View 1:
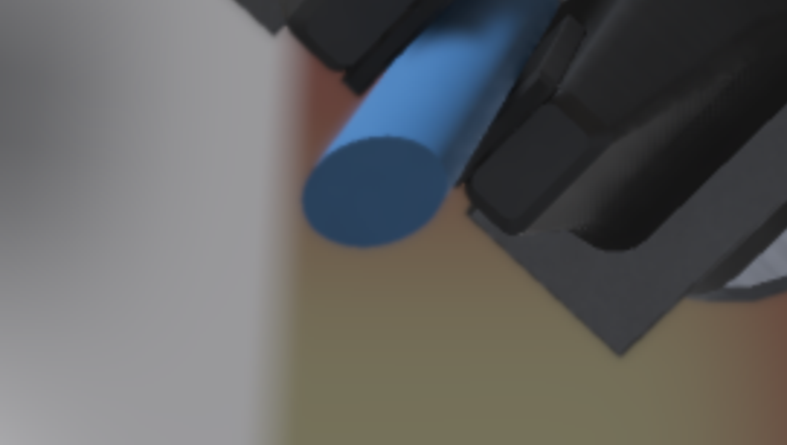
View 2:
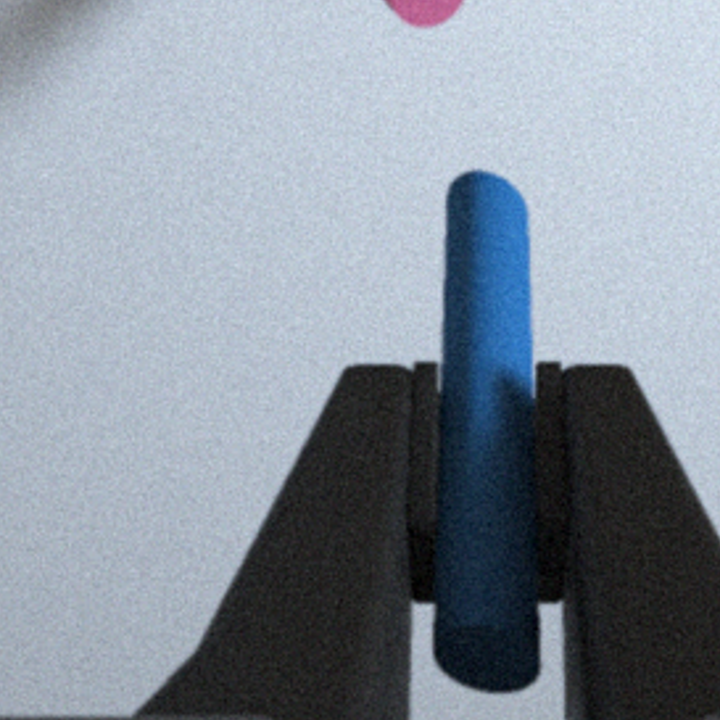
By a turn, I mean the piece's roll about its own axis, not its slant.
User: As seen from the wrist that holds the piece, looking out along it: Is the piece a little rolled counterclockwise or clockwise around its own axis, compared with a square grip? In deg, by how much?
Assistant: Counterclockwise, 24 degrees
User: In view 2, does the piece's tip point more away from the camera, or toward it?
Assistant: Away
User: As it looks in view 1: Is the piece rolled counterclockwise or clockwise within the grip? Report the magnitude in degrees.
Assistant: Clockwise, 24 degrees
